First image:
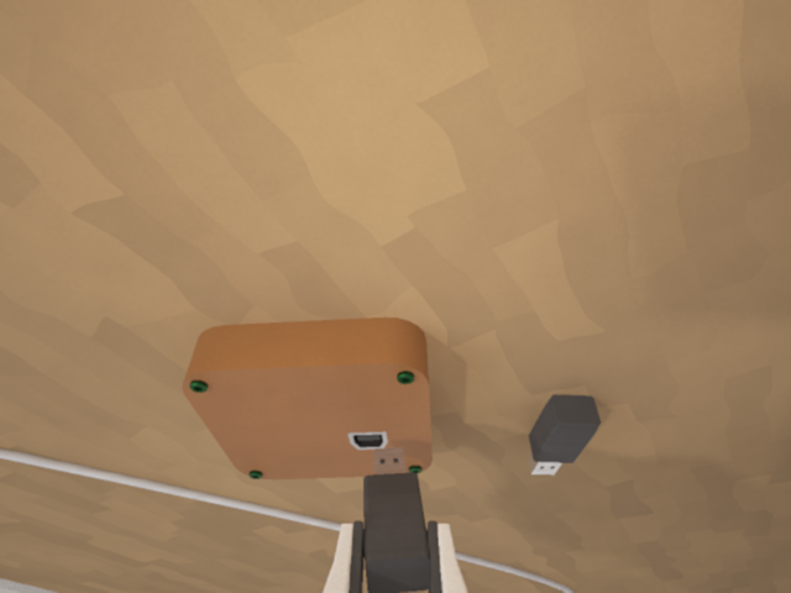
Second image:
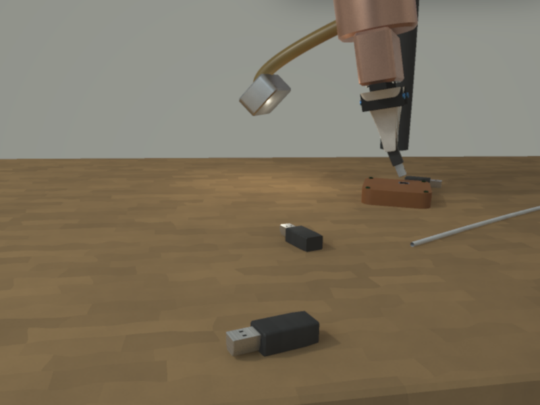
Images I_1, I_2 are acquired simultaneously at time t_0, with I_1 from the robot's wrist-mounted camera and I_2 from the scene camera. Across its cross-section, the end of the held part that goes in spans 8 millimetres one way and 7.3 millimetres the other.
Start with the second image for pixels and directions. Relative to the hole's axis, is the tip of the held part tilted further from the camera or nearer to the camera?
Nearer

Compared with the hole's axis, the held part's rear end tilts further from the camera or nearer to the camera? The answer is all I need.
Further

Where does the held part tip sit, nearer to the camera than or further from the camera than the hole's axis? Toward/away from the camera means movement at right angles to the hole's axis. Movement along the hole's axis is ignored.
Further

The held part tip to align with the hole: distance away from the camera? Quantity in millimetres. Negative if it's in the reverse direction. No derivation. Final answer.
-5.8

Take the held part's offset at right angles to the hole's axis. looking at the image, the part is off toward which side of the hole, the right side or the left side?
the left side

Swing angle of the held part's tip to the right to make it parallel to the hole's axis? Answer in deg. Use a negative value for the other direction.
-26

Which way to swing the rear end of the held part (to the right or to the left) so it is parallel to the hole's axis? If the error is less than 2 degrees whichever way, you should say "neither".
Right
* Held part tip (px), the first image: (388,458)
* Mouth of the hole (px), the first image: (368,441)
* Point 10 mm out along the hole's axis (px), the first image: (367,474)
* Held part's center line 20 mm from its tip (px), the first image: (392,512)
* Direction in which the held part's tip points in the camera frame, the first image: [-0.07, -0.35, 0.93]
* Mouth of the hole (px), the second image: (404,183)
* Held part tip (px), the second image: (403,175)
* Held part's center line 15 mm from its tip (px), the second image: (397,161)
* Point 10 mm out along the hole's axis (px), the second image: (404,172)
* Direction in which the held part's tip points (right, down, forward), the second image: [0.38, 0.93, 0.01]
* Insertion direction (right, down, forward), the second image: [-0.02, 0.97, 0.23]
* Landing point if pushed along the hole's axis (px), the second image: (402,181)
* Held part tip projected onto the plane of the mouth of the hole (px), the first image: (388,437)
